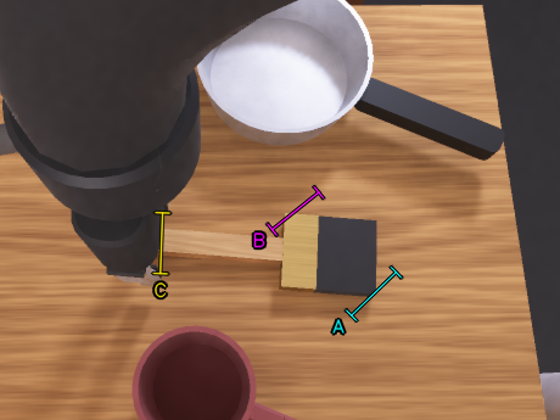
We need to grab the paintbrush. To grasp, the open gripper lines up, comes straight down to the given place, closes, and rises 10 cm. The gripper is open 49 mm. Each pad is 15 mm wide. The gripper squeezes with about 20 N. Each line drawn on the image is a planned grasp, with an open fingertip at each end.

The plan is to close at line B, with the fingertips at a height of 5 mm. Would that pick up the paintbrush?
No
